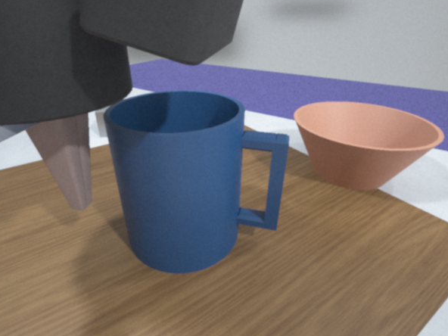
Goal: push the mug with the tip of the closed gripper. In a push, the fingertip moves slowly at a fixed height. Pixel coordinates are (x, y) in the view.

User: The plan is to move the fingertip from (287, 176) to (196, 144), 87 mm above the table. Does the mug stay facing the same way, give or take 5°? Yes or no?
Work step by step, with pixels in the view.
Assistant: In the view, it goes mostly left.
The center of mass is at (188, 185). Projected to the push's height, it's at (185, 128).
The push's line passes below the center of mass.
Pushing left, below the center of mass, turns it clockwise.
Answer: No
